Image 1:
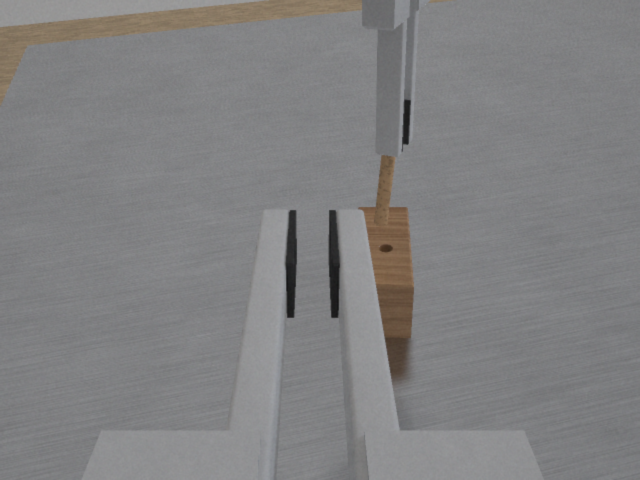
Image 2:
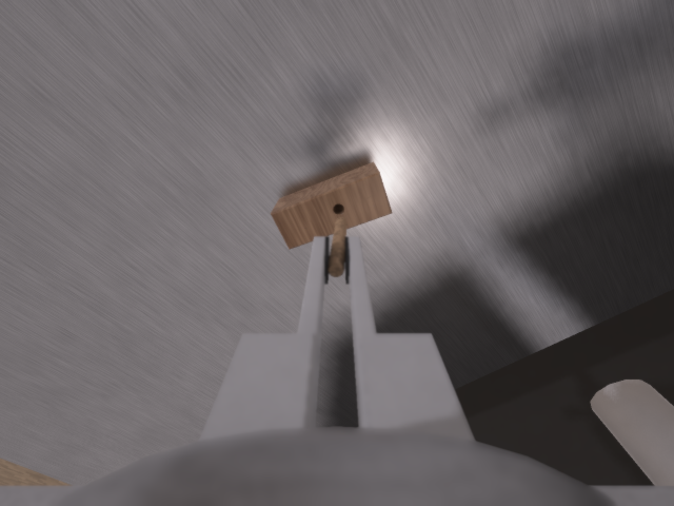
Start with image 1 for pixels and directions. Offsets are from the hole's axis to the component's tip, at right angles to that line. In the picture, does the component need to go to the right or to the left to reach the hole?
It needs to go to the right.
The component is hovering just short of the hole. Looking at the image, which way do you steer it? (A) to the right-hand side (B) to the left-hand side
A
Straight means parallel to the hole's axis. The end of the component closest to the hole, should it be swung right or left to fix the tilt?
It should be swung right.
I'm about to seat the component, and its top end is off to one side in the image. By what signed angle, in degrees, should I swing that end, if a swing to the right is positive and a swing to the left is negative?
-5°
